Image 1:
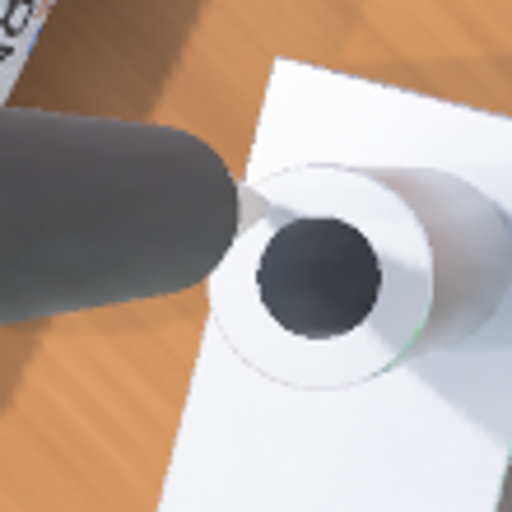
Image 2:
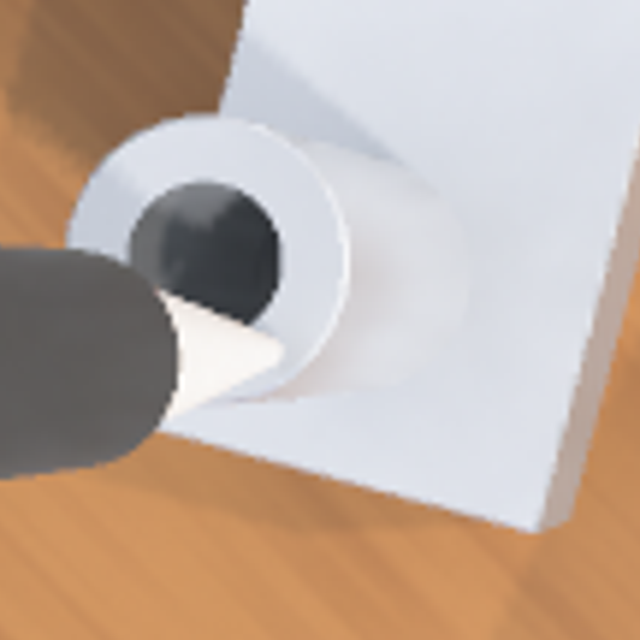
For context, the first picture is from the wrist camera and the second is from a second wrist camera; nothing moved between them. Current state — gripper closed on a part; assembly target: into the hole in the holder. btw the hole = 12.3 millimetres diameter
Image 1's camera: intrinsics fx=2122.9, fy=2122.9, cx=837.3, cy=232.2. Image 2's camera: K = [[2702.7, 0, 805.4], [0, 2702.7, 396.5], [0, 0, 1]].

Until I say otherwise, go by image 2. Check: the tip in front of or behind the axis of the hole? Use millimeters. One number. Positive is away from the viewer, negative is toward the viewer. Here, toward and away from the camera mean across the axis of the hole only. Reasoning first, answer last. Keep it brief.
Image 2: tip at (267, 351), hole at (204, 260)
Image 1: tip at (258, 206), hole at (318, 277)
Let g be the gap along the axis, d the offset away from image 2's camera, and s the offset downward in image 2
s ≈ 6.8 mm
In image 2 it looks -5.2 mm out along the axis: 0.28 g + 0.96 d - 0.05 s = -5.2
In image 1 it looks 4.5 mm out along the axis: 0.24 g - 0.95 d - 0.2 s = 4.5
Solving: g = 2.0 mm, d = -5.7 mm
Final answer: -5.7
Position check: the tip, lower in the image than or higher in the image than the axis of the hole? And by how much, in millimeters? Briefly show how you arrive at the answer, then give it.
Tip at (267, 351), hole at (204, 260)
Gap along the axis ≈ 2.0 mm
Pushed straight in, it lands at (273, 351)
Its miss has a component of 88.3 px toward the bottom of the picture
Scale that way ≈ 12.9 px/mm
Offset = 88.3 / 12.9 = 6.8 mm
Final answer: 6.8 mm lower
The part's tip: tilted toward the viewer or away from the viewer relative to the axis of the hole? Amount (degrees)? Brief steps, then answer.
Tip at (267, 351)
30 mm back along its center line: (122, 357)
If it were straight, that would be at (146, 355)
The difference has a component of 23.6 px away from the viewer
At about 14.94 px/mm, that's 23.6 / 14.94 = 1.6 mm
Its tail end leans asin(1.6 / 30) = 3° that way, so its tip points toward the viewer
Final answer: 3° toward
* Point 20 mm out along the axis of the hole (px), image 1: (264, 287)
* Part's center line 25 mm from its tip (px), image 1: (194, 208)
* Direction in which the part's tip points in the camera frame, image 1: [-0.05, -0.02, 1.00]
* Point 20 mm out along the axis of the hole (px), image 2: (122, 253)
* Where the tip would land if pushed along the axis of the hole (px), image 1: (263, 206)
